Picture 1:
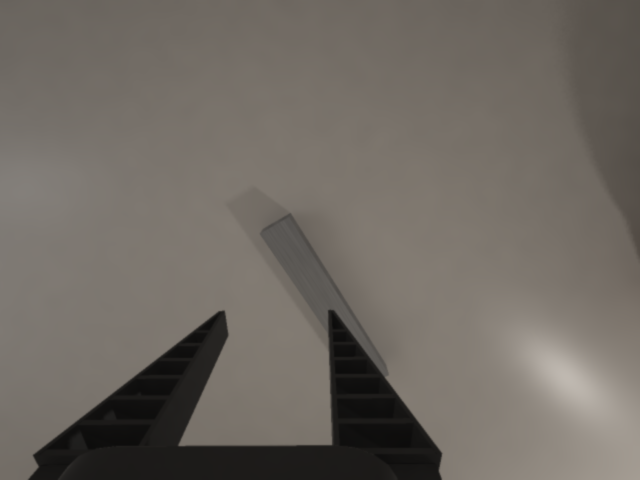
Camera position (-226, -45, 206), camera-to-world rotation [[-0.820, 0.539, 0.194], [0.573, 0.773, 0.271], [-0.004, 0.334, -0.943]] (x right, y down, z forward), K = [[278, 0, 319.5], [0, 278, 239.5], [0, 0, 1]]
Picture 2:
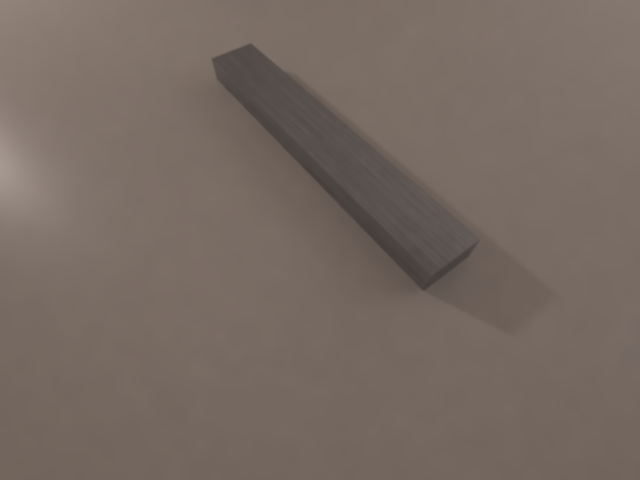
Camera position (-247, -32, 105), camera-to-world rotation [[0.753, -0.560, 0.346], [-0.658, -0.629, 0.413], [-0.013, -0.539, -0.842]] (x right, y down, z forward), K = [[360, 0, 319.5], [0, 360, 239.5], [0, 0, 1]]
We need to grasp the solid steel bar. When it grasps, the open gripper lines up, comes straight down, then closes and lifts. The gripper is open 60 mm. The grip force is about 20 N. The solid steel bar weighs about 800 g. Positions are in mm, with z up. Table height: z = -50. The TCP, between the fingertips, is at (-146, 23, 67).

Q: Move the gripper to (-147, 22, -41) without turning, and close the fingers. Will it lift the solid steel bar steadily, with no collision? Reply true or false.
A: false

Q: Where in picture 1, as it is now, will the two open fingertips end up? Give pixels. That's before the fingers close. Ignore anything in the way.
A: (262, 252) and (325, 251)

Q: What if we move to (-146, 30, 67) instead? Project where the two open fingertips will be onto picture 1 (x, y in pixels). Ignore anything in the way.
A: (234, 330) and (334, 330)

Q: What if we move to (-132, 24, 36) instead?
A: (226, 307) and (311, 306)
